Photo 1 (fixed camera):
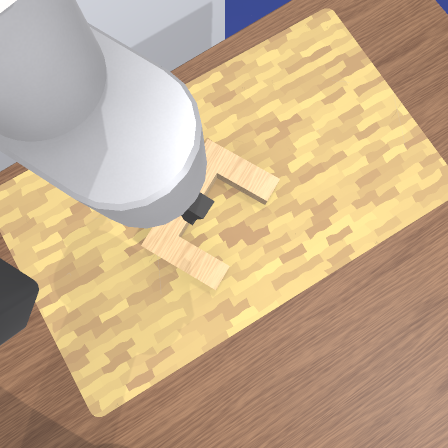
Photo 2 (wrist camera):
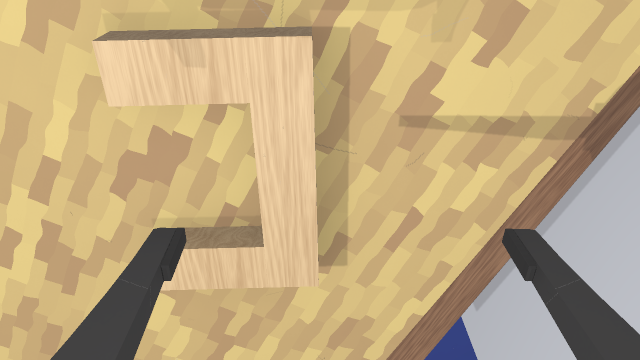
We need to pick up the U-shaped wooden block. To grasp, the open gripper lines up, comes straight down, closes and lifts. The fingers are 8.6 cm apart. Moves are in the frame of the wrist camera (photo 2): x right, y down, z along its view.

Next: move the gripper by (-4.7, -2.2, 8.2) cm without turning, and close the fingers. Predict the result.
It's held firmly, and lifts cleanly.
